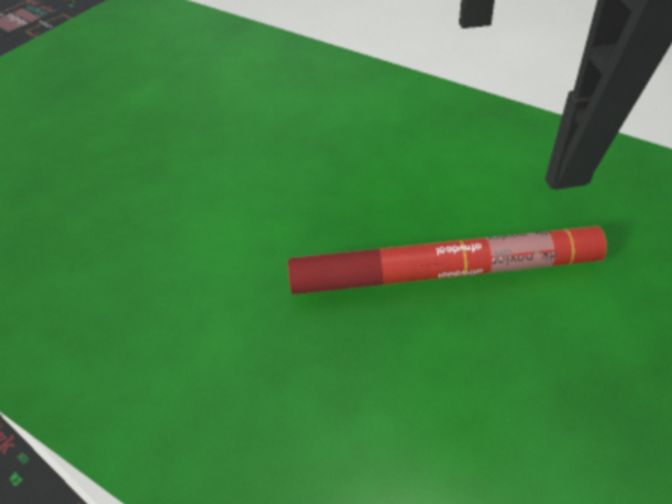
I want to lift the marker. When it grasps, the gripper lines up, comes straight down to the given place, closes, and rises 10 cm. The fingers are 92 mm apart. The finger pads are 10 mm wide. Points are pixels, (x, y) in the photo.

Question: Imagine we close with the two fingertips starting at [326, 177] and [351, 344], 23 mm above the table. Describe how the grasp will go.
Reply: The fingers miss it, and close on air.
